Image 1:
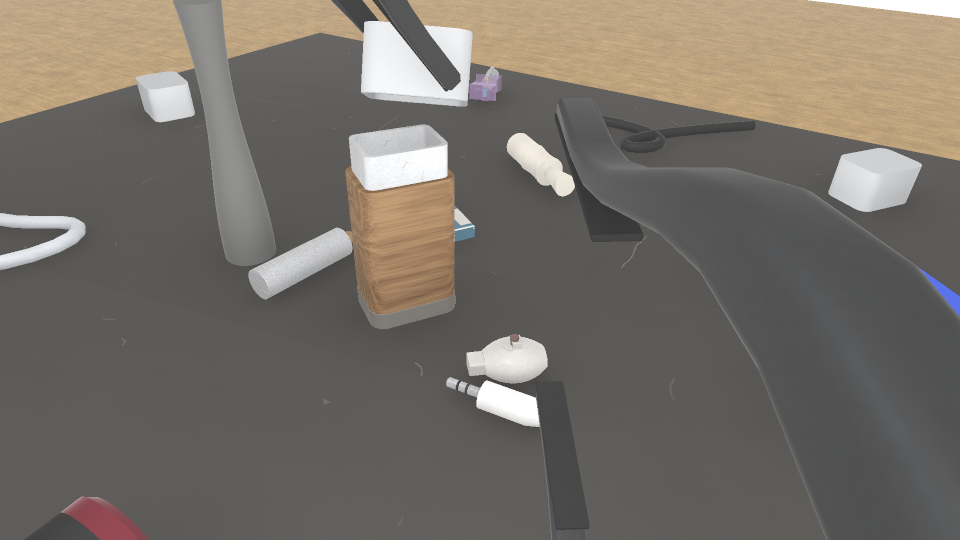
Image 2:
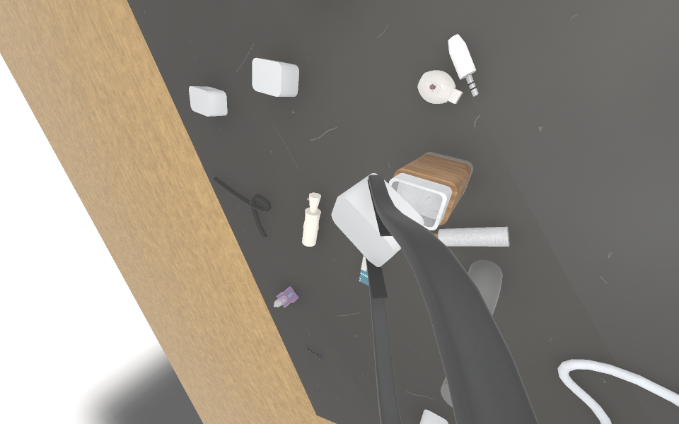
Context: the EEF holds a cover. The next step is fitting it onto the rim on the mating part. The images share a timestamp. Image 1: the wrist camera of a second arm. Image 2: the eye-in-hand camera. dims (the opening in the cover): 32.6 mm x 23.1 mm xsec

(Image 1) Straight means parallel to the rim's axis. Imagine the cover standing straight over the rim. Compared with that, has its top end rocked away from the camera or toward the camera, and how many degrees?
Away from the camera, 24 degrees.
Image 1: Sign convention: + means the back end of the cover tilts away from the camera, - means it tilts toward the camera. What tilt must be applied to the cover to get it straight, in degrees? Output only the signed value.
-24
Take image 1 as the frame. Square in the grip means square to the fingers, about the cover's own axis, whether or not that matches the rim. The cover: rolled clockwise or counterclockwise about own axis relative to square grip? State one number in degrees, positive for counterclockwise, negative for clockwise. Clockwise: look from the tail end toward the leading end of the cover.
-25
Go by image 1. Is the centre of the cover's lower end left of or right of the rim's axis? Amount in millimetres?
7.2 mm right
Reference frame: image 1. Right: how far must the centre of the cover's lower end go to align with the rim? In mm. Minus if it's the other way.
-7.2
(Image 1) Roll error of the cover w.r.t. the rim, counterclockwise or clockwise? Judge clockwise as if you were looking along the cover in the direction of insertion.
clockwise
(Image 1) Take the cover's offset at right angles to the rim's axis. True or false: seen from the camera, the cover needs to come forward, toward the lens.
True
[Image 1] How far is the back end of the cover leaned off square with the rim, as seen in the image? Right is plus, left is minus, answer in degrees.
6°
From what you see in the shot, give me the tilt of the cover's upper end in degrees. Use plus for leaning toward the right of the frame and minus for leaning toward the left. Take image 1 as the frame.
6°
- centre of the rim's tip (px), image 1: (397, 140)
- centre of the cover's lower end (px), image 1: (416, 99)
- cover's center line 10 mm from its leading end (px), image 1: (417, 70)
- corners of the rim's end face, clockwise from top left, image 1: (346, 135), (427, 123), (450, 144), (364, 158)
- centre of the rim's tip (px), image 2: (412, 204)
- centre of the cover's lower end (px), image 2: (389, 208)
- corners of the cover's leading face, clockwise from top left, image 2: (373, 168), (428, 222), (404, 243), (359, 196)
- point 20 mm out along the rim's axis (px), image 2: (399, 216)
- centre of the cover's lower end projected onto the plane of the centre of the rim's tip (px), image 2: (399, 200)
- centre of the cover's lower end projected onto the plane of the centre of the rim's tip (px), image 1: (417, 136)
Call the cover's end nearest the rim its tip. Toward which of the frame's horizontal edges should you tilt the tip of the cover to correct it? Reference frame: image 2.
Toward the bottom edge
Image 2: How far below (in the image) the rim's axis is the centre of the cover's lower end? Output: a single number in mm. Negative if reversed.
-0.8
